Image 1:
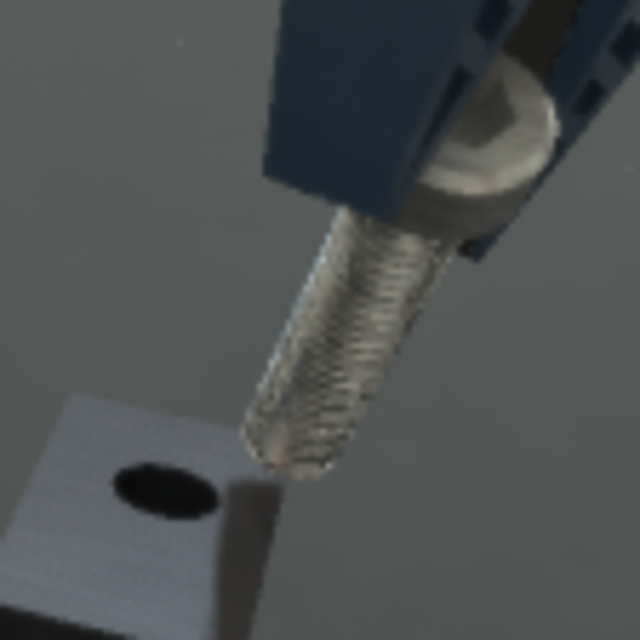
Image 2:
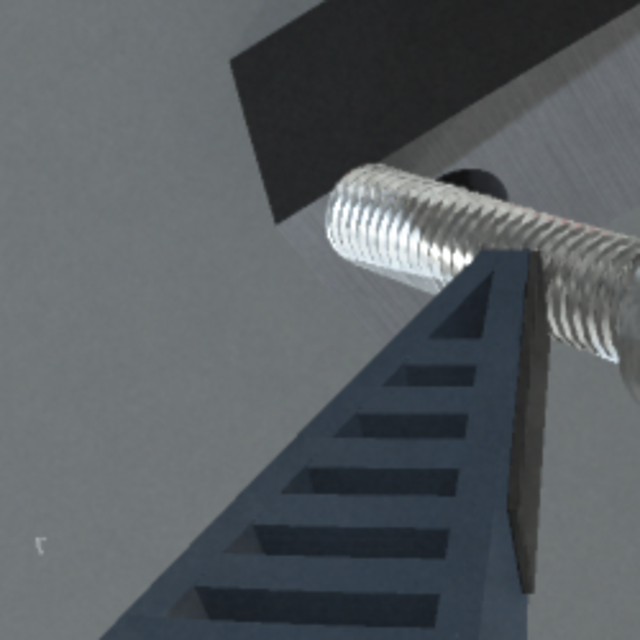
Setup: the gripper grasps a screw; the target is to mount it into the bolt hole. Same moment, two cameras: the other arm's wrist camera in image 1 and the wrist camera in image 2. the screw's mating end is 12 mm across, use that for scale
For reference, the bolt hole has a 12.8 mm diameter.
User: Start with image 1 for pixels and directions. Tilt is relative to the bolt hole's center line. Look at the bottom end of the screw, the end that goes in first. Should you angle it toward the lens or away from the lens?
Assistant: toward

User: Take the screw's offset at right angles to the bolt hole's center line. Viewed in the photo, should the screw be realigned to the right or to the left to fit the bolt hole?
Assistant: Left

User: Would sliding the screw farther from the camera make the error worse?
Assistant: Yes

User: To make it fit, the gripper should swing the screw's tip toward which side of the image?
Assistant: Right
